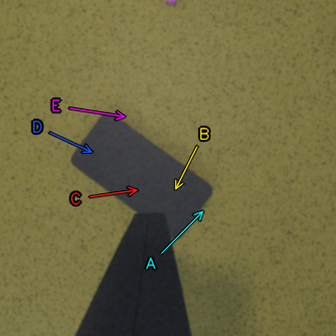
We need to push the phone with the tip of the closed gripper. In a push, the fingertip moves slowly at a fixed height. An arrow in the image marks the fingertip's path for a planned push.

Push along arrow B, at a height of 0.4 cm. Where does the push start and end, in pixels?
From (197, 146) to (175, 188)

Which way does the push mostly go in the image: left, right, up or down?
down

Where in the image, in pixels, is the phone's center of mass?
(141, 174)

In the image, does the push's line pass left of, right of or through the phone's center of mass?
Right of it

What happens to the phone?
It slides, and turns clockwise by about 20° (seen from above).
